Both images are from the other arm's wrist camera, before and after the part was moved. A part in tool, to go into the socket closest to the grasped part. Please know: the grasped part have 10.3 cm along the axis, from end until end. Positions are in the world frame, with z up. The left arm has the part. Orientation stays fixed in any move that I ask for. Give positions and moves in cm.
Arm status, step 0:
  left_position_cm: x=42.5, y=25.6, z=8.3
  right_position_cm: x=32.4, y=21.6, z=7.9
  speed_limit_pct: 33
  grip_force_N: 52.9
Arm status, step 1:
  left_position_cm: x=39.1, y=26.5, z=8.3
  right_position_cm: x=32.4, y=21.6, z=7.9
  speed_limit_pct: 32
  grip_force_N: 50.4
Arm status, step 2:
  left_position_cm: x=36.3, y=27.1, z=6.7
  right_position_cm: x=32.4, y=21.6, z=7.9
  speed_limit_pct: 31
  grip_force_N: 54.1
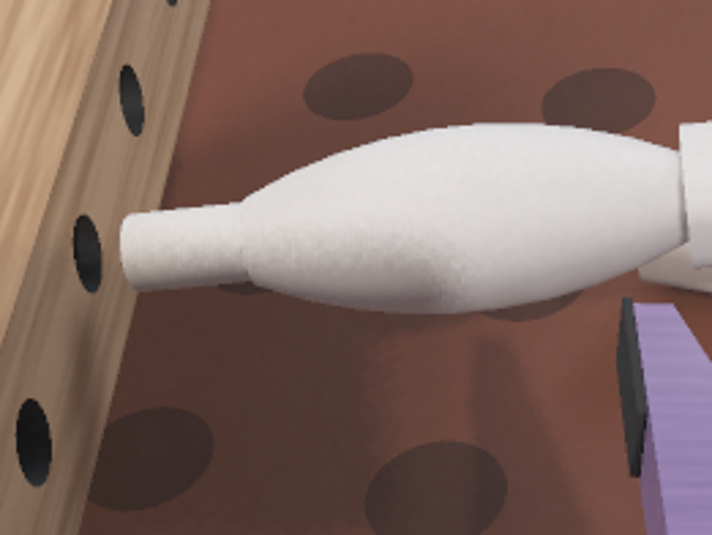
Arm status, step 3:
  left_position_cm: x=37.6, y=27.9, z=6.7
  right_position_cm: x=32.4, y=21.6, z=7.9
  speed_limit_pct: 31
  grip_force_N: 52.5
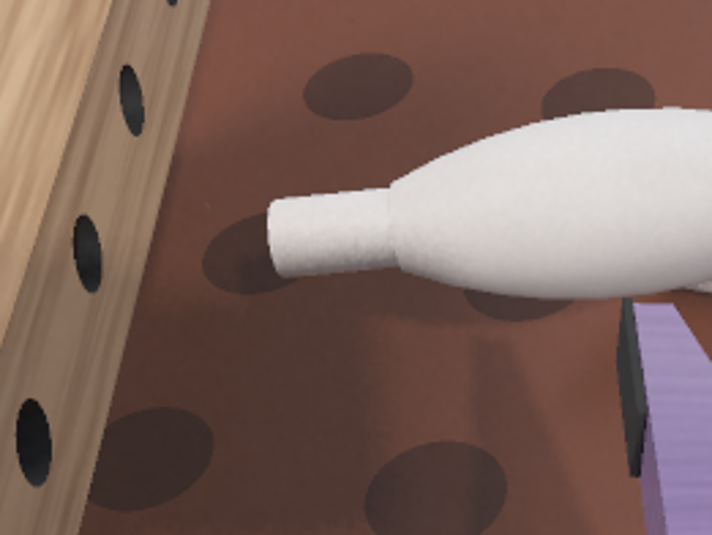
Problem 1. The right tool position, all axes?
x=32.4, y=21.6, z=7.9

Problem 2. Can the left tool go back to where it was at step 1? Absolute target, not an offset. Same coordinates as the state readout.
x=39.1, y=26.5, z=8.3
